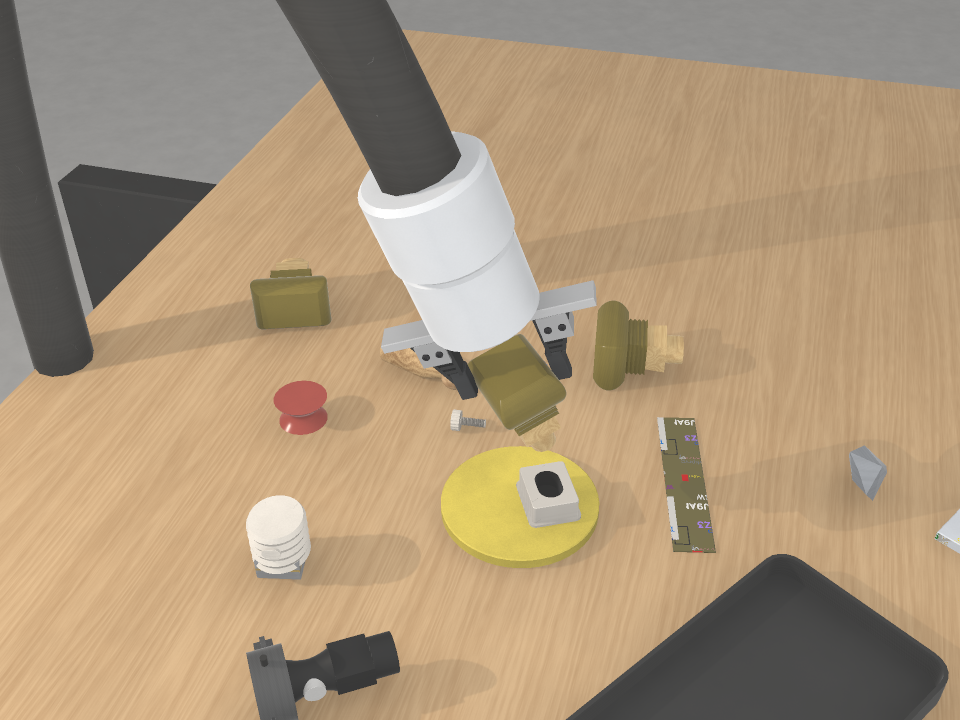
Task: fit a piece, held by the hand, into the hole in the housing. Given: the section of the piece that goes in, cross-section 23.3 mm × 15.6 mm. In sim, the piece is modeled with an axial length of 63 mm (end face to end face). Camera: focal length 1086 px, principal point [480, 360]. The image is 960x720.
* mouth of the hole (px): [548, 484]
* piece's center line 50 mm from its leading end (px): [515, 382]
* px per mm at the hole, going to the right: 1.6
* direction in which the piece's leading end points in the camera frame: [0.33, 0.70, 0.63]
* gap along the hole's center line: 32.4 mm
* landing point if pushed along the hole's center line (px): [540, 477]
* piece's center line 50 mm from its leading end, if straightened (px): [543, 374]

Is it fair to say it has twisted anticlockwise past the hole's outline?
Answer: Yes

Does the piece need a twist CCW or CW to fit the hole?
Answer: It needs a 10° twist CW.

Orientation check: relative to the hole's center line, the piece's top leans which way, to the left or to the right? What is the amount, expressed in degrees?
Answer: left, 18 degrees

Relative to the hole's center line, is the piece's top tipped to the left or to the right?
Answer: left

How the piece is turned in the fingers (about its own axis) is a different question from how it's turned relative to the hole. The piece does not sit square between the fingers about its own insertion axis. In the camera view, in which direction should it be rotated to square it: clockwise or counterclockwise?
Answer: Clockwise

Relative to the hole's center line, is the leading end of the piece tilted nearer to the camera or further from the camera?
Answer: further

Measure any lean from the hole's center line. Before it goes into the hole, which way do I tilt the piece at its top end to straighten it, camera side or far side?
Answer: Far side

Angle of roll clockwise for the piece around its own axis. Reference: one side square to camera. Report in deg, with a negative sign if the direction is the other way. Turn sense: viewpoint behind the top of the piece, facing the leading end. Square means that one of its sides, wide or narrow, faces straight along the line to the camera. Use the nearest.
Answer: -8

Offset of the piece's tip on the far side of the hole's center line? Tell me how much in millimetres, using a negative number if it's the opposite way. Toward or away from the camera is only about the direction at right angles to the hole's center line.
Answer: +5.6
